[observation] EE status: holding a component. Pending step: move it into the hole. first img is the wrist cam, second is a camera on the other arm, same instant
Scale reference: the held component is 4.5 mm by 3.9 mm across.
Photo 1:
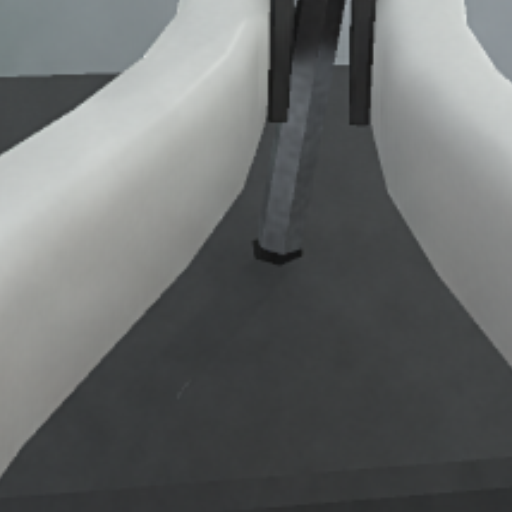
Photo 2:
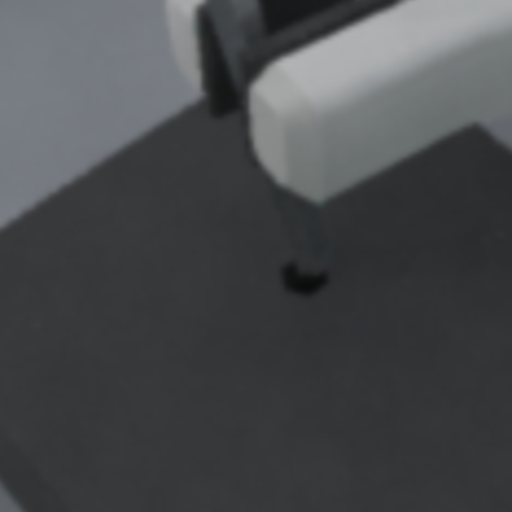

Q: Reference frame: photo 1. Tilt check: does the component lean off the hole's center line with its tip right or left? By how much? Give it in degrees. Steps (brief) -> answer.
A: Tip at [278, 244]
20 mm back along its center line: [311, 54]
If it were straight, that would be at [283, 64]
The difference has a component of 28.7 px right
At about 10.96 px/mm, that's 28.7 / 10.96 = 2.6 mm
Its top leans asin(2.6 / 20) = 7° that way, so its tip points left
Final answer: 7 degrees left
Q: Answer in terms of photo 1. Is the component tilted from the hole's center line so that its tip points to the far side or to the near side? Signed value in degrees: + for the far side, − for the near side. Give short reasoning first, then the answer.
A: If it were straight, the component would be seen about 52° from end-on
It's seen about 60° from end-on
Its top leans 60 - 52 = 8° to the far side, so its tip points to the near side
Final answer: -8
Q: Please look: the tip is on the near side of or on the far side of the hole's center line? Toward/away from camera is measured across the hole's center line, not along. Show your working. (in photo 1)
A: Photo 1: tip at [278, 244], hole at [277, 248]
Photo 2: tip at [314, 260], hole at [304, 275]
Let g be the gap along the axis, d the offset away from photo 1's camera, and s the offset to the right in photo 1
s ≈ 0.1 mm
In photo 1 it looks 0.4 mm out along the axis: 0.79 g + 0.61 d = 0.4
In photo 2 it looks 1.5 mm out along the axis: 0.59 g - 0.45 d + 0.68 s = 1.5
Solving: g = 1.5 mm, d = -1.3 mm
Final answer: near side
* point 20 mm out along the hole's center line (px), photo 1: [282, 71]
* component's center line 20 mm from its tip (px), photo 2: [271, 125]
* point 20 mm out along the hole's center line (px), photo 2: [299, 146]
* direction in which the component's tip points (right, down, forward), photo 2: [0.20, 0.59, 0.78]
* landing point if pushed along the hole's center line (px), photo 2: [314, 269]
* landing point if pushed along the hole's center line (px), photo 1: [278, 256]
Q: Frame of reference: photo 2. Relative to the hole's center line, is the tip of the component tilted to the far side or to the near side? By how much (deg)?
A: 2 degrees to the near side
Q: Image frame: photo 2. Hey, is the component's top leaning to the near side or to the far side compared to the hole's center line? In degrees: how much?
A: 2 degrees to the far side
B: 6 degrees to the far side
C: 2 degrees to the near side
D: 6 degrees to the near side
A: A
